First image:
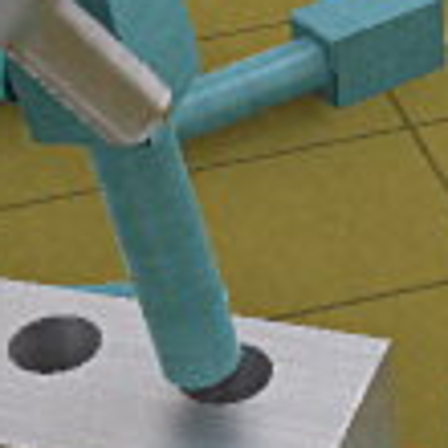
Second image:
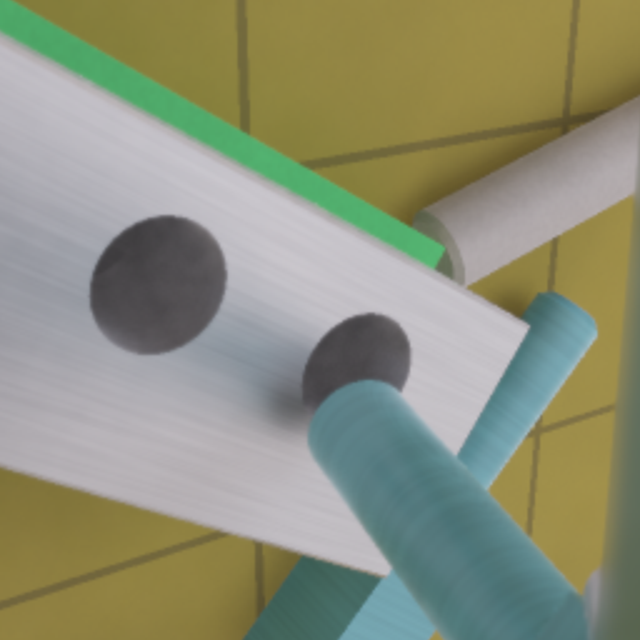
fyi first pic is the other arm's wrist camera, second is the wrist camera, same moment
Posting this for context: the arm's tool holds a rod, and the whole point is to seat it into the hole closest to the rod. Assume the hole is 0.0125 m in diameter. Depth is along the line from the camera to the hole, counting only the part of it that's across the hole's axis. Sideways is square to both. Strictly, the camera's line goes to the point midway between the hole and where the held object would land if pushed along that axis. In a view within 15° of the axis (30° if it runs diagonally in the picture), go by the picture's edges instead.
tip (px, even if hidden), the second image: (352, 421)
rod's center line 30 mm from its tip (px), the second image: (506, 612)
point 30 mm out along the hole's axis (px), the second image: (557, 520)
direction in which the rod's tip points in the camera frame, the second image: [-0.42, -0.48, 0.77]
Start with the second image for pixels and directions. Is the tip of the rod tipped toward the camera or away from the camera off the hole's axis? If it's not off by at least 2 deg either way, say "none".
away
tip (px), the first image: (203, 366)
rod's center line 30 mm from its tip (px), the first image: (142, 176)
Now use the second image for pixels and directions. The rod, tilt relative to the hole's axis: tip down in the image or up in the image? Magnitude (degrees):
up, 7.7 deg
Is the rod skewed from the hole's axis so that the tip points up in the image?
yes
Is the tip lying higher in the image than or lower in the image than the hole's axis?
lower
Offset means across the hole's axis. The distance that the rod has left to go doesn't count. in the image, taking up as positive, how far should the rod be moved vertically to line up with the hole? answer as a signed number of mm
+4 mm
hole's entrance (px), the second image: (357, 373)
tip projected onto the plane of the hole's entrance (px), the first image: (206, 390)
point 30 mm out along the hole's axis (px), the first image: (200, 171)
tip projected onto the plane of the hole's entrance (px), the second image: (332, 405)
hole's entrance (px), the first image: (224, 372)
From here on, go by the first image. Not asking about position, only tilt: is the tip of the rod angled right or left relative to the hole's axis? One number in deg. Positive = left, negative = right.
-8.2
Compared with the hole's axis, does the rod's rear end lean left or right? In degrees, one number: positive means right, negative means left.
-8.2
